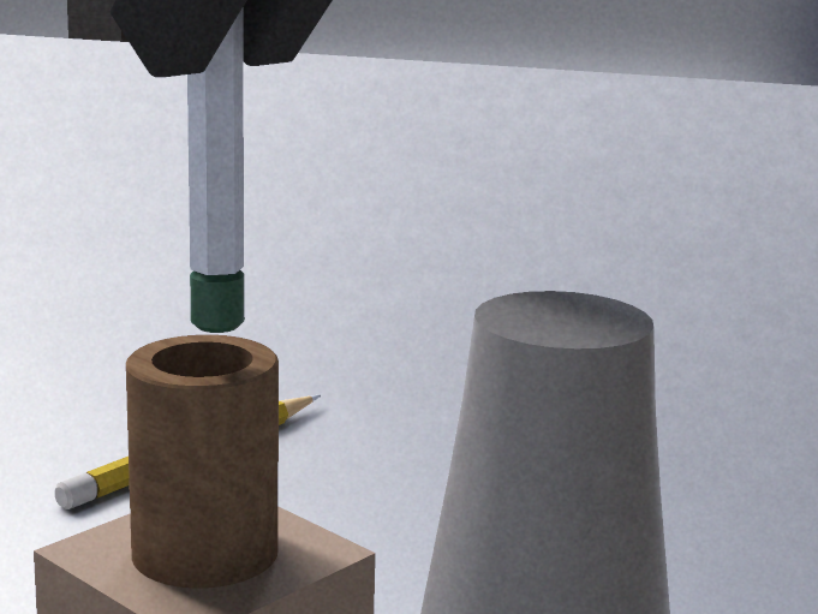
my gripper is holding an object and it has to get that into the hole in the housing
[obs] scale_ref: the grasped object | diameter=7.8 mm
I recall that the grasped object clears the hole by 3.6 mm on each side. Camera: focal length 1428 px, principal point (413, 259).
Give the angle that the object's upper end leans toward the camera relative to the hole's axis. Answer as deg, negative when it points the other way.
-1
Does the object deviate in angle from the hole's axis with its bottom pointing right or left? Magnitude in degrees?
0°
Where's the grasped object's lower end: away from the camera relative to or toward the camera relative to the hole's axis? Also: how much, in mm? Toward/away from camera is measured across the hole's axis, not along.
Toward, 2.9 mm
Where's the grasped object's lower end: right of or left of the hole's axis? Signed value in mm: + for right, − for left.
2.3
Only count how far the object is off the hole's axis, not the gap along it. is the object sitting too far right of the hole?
yes
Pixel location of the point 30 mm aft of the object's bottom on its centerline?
(215, 123)
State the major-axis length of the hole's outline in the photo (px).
101 px
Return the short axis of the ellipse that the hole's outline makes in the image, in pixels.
35 px
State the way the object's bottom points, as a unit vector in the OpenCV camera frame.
[-0.03, 0.96, 0.27]
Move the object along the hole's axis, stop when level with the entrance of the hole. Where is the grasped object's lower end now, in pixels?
(218, 365)
